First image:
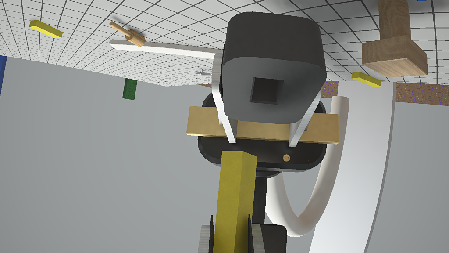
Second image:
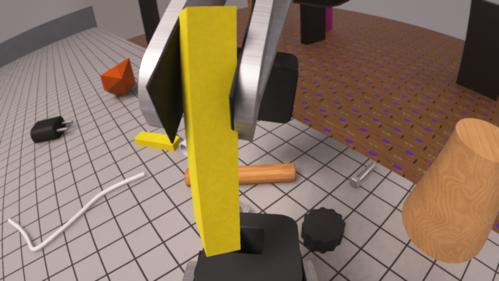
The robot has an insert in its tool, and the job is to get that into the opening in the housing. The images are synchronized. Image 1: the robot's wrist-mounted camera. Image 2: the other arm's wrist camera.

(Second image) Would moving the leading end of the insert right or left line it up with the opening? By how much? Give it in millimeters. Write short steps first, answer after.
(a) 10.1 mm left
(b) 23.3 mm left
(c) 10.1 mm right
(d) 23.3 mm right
Tip at (216, 233), opening at (249, 239)
Gap along the axis ≈ 16.3 mm
Pushed straight in, it lands at (218, 278)
Its miss has a component of 31.4 px left
Scale that way ≈ 3.12 px/mm
Offset = 31.4 / 3.12 = 10.1 mm
Final answer: c

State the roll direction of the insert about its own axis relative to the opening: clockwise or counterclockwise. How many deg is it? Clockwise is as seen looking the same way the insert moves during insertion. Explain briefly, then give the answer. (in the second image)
Across its tip, its midline runs from (200, 236) to (231, 230)
Matched to the opening, that would run from (200, 232) to (232, 235)
So it's rolled about 25° counterclockwise
Final answer: counterclockwise, 25 degrees

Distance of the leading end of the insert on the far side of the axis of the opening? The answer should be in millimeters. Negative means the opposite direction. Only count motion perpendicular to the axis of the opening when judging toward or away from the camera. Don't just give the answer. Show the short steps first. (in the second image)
The second image: tip at (216, 233), opening at (249, 239)
The first image: tip at (240, 153), opening at (266, 92)
Let g be the gap along the axis, d the offset away from the second image's camera, and s the offset to the right in the second image
s ≈ -10.1 mm
In the second image it looks 1.2 mm out along the axis: 0.82 g + 0.58 d + 0.04 s = 1.2
In the first image it looks 24.4 mm out along the axis: 0.87 g - 0.49 d - 0.02 s = 24.4
Solving: g = 16.4 mm, d = -20.4 mm
Final answer: -20.4

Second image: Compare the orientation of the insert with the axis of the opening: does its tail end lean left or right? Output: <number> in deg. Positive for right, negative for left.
-1

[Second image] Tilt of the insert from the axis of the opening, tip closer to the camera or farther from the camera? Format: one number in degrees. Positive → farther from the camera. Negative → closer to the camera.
8

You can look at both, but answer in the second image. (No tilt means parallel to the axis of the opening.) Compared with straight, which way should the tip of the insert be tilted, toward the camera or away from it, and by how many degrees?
Toward the camera, 8°

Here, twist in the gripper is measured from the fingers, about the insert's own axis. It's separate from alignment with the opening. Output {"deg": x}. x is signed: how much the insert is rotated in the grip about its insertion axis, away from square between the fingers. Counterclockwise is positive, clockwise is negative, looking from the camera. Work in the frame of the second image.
{"deg": 26}

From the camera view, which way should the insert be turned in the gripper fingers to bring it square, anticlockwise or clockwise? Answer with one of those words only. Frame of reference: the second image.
clockwise

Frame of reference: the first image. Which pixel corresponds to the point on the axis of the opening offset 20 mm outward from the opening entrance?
(264, 148)

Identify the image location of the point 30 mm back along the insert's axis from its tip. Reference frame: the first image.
(233, 229)

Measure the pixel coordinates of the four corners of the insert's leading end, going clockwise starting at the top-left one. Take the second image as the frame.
(195, 219), (224, 214), (240, 249), (206, 256)

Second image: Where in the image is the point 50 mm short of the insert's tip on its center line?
(204, 27)

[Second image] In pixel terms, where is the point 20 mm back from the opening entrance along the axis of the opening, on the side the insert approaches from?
(250, 188)

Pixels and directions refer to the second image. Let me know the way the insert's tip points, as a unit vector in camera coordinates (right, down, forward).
[0.00, 0.92, 0.39]

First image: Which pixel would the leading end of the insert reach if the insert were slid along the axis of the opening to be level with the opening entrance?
(243, 116)
